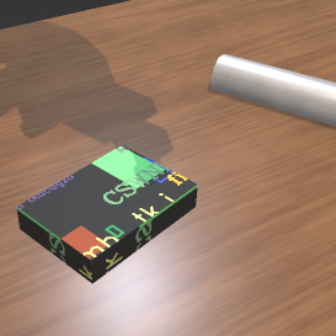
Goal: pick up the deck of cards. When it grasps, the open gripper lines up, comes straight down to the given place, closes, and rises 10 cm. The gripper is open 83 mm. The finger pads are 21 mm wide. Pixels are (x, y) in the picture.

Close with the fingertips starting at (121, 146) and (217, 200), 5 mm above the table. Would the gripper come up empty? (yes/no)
yes
